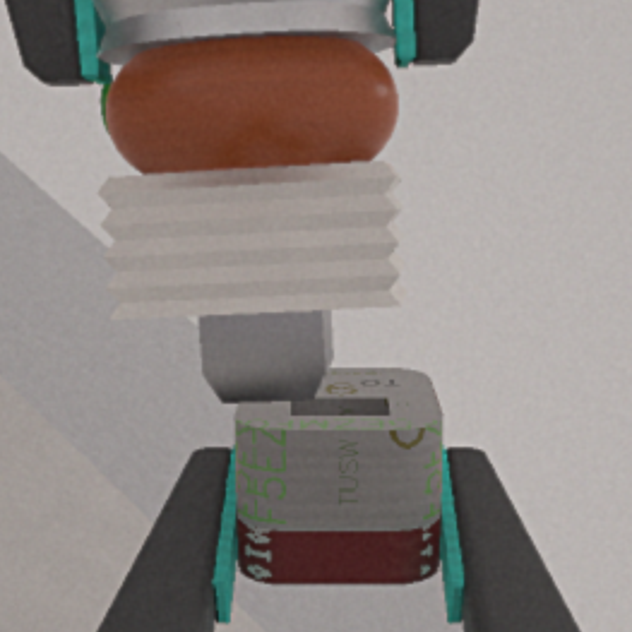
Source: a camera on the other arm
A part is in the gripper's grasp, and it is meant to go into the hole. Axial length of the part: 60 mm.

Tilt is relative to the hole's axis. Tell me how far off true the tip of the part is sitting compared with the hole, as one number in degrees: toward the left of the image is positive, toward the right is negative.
-3.0°
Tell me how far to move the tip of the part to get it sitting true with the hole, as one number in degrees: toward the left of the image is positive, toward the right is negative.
3.0°
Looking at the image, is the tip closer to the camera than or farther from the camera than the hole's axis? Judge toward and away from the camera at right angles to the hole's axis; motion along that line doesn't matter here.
closer
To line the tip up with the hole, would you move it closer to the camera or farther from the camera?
farther
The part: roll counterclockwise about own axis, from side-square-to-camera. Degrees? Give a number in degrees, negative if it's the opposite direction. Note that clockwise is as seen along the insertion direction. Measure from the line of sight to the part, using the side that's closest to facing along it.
-9.3
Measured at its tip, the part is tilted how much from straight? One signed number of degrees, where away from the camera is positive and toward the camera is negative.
-4.0°
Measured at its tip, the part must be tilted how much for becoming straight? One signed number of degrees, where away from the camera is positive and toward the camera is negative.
+4.0°
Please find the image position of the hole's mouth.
[339, 406]
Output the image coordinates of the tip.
[272, 396]
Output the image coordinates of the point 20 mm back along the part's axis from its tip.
[259, 209]
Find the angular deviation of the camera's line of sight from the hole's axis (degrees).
75.3
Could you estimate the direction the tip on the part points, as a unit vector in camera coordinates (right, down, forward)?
[0.05, 0.98, 0.21]
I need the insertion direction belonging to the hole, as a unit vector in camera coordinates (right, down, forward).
[0.00, 0.96, 0.28]
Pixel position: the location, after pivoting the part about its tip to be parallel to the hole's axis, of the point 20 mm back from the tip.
[269, 209]
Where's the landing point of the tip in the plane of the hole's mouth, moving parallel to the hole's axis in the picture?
[273, 472]
